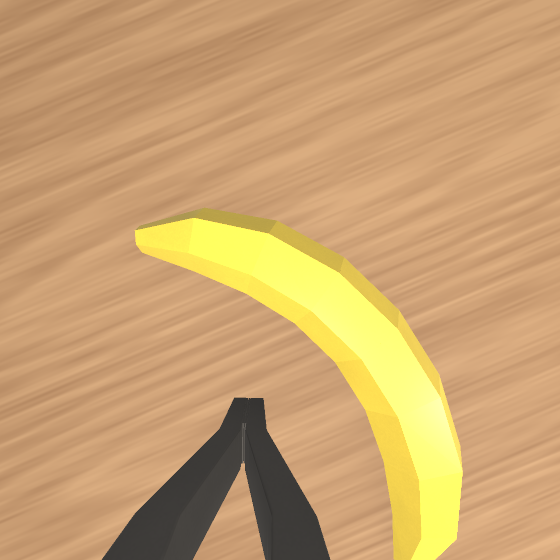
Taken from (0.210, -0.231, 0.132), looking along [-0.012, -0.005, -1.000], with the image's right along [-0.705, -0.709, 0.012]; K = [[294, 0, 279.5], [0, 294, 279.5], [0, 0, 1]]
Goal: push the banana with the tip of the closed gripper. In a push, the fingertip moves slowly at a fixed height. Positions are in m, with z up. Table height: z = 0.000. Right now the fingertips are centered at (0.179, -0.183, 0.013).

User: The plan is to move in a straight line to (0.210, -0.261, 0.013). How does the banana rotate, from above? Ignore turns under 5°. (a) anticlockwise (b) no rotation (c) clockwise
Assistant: c

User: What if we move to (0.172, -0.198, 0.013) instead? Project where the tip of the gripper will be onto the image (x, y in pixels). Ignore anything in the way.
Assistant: (286, 402)

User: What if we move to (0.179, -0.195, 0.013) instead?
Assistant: (268, 395)

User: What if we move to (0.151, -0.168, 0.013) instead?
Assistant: (270, 489)

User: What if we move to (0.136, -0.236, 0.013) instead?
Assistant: (413, 396)

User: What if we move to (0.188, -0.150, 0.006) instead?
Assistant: (178, 447)

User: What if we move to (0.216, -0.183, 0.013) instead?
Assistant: (182, 349)
